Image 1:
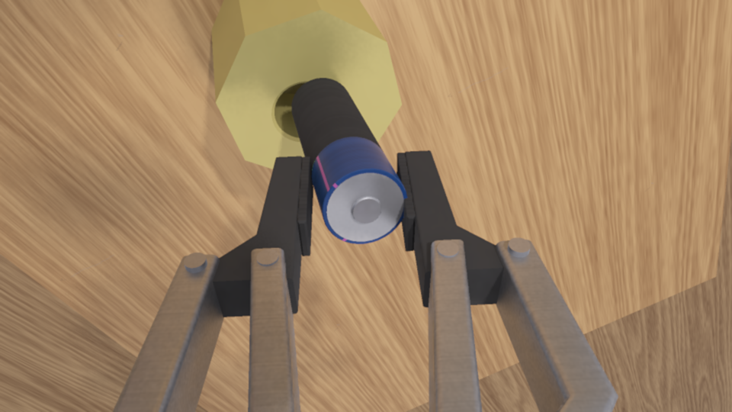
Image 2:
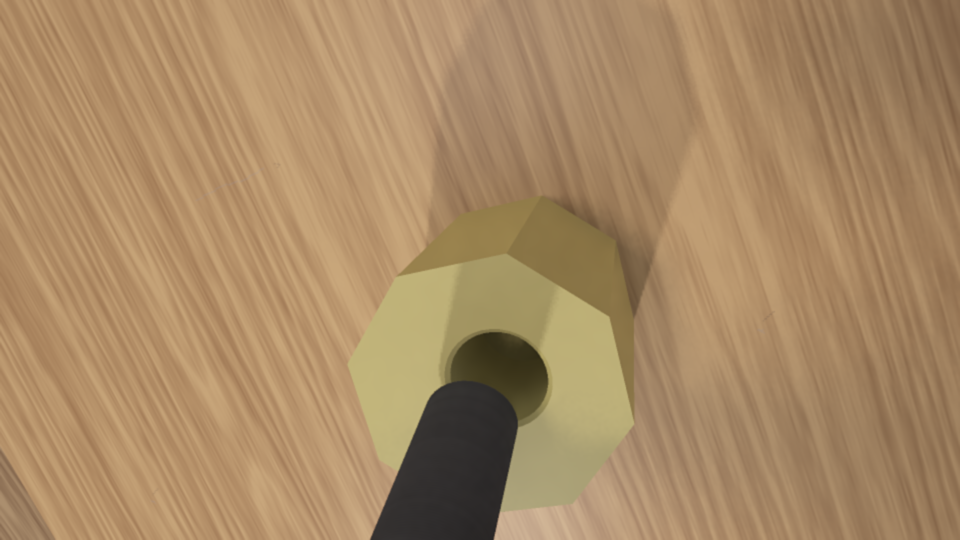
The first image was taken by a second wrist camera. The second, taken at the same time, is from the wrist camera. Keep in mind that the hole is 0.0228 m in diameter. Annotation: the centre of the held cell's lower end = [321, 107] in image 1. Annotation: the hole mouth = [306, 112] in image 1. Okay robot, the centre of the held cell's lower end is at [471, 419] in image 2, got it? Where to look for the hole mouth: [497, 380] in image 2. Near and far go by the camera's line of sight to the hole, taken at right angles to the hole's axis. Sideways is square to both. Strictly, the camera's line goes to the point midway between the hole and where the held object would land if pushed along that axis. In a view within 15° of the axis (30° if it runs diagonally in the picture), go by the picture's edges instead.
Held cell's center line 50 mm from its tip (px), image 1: [349, 171]
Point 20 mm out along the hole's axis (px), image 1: [315, 142]
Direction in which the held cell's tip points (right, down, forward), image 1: [-0.22, -0.50, 0.84]
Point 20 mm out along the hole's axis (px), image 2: [480, 423]
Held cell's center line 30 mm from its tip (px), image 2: [439, 519]
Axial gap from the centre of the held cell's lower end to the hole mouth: 8 mm
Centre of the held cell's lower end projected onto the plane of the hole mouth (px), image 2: [478, 402]
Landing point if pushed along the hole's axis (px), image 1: [317, 96]
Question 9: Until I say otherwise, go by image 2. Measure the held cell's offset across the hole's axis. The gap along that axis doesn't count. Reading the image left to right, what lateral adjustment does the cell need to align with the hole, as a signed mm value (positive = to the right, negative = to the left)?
+2 mm
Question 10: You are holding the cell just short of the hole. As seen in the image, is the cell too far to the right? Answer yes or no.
No
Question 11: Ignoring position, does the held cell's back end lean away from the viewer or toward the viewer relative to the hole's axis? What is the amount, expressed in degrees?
Away, 8°
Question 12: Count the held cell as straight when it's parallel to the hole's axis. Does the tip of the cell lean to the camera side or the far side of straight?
It leans to the camera side, by 8°.
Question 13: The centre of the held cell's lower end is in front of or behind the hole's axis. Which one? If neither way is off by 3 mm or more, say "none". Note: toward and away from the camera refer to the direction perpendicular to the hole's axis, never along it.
Behind
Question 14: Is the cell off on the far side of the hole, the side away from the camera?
Yes
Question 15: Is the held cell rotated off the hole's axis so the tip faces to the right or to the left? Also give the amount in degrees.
Left, 4°
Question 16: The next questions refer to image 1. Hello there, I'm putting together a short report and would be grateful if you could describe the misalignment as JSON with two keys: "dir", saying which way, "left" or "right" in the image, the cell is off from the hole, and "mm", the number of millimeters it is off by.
{"dir": "right", "mm": 6}
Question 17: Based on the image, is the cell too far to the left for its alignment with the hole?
No
